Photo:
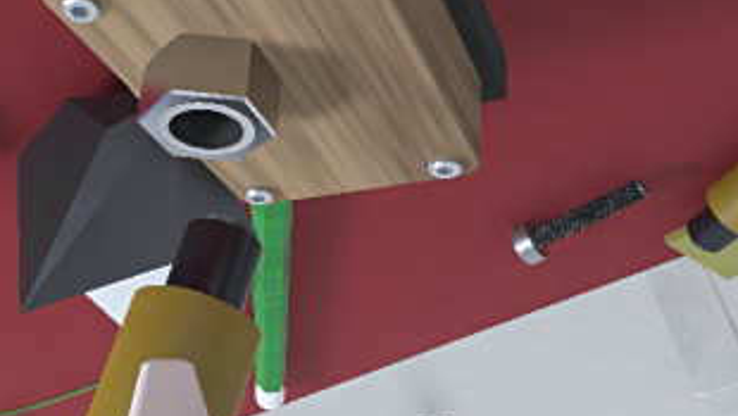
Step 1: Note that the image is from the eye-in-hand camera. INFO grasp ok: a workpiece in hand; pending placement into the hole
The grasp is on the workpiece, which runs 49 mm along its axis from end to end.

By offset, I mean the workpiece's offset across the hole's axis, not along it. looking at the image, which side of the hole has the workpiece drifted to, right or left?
right

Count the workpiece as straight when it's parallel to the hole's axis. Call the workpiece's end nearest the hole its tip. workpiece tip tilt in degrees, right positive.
12

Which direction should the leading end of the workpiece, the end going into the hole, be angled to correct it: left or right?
left

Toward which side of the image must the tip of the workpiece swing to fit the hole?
Left

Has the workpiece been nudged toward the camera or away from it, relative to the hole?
Toward it

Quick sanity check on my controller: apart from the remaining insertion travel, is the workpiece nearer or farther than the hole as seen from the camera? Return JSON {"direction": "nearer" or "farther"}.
{"direction": "nearer"}
